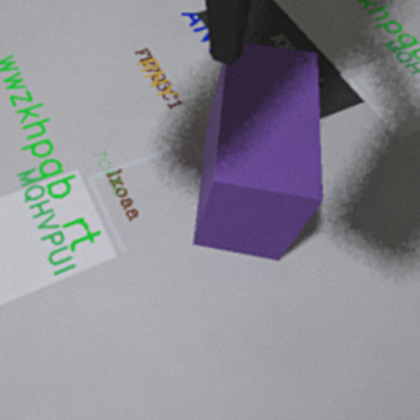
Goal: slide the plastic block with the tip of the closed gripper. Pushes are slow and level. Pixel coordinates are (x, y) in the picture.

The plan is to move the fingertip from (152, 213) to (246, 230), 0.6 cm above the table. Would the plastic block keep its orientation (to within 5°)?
No
